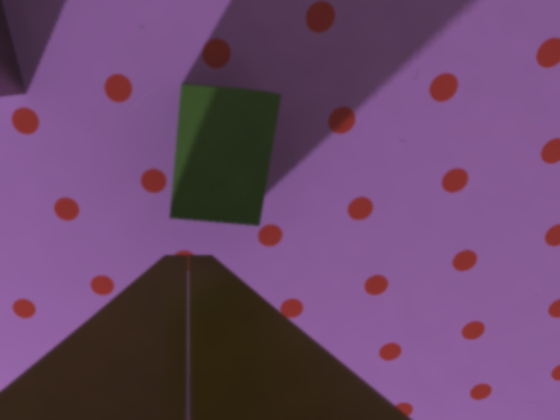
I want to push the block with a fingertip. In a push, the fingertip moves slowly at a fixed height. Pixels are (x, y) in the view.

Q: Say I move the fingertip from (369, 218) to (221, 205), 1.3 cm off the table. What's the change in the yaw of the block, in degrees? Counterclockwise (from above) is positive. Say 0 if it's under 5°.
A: -47

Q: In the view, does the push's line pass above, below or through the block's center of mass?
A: Below it
